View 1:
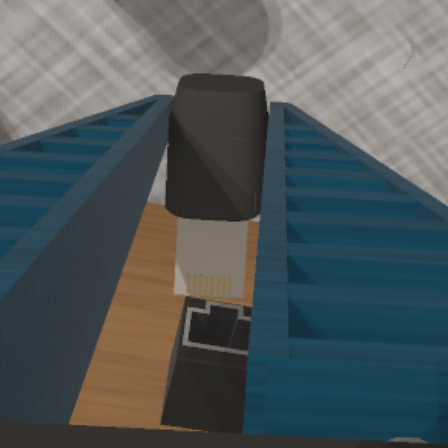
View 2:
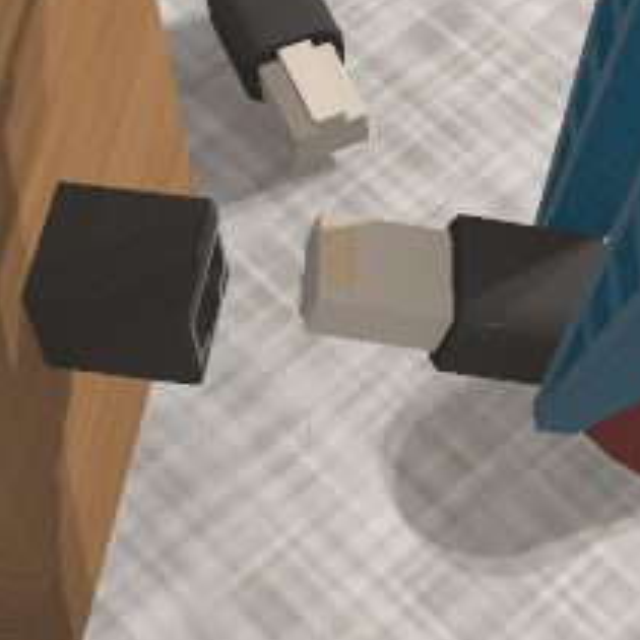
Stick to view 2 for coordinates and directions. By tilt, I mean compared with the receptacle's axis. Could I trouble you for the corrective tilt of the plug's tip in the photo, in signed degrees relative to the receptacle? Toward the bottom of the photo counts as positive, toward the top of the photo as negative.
+2°
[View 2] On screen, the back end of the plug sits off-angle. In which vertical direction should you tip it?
Up
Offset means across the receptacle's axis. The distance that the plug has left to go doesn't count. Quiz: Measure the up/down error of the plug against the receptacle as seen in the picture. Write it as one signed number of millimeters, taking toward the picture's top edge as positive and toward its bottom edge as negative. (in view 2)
+3.8 mm
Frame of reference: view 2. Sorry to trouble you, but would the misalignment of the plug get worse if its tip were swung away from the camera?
No
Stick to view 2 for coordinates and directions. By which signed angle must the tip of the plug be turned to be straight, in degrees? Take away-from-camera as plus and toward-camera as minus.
+20°
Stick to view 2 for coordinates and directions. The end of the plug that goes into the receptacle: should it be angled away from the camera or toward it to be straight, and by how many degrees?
Away from the camera, 20°
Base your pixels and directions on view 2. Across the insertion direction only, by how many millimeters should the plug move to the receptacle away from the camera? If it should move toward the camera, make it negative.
-1.8 mm
